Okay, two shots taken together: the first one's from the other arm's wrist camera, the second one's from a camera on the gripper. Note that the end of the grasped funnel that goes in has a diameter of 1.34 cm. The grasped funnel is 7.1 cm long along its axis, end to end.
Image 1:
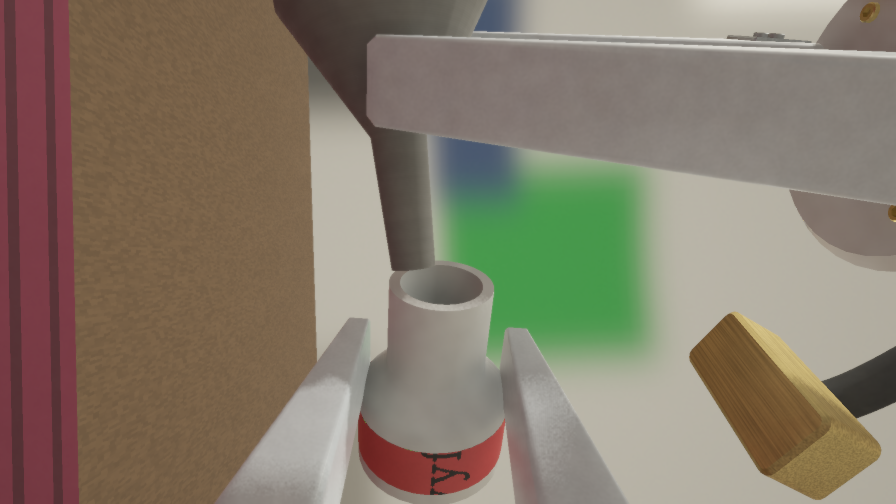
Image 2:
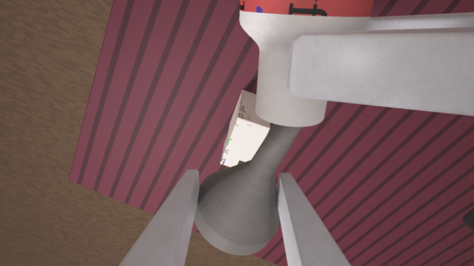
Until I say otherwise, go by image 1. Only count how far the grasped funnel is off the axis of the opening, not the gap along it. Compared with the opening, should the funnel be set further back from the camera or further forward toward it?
Further back
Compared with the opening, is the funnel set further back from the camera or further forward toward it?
Further forward
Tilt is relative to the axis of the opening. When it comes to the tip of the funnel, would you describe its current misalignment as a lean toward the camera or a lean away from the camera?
Toward
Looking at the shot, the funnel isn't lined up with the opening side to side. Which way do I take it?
Right
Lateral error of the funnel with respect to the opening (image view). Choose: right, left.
Left
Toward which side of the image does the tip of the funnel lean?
Right
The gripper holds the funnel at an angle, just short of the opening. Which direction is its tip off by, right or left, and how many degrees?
Right, 10 degrees
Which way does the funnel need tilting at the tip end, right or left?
Left
